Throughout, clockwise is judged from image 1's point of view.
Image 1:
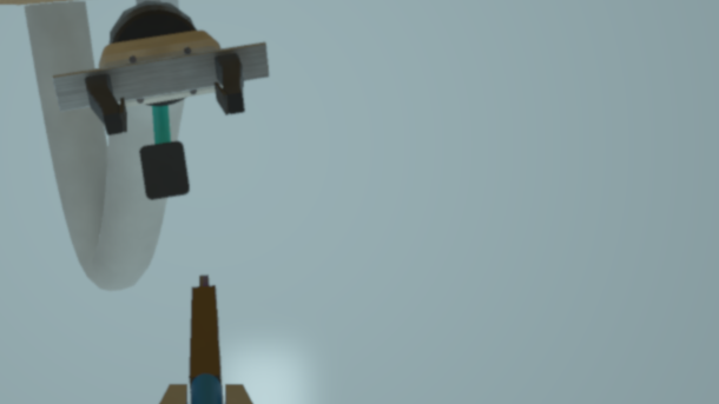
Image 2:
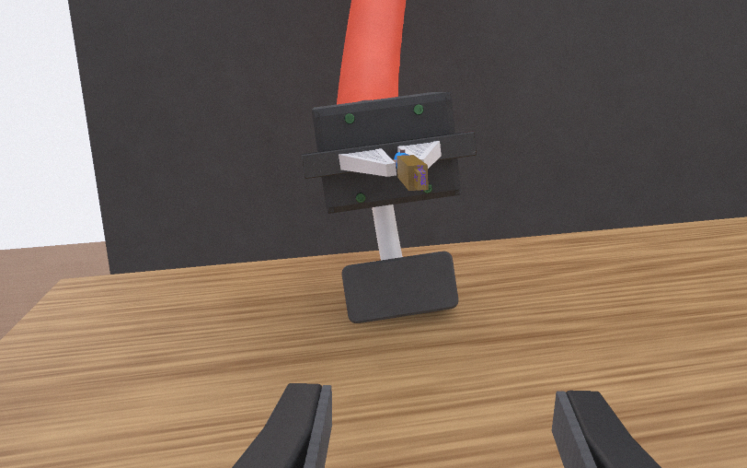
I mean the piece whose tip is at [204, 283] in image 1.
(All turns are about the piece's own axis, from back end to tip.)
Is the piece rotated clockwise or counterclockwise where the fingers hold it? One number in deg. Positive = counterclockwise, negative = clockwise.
5

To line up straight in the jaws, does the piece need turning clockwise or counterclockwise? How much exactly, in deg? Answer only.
5° clockwise
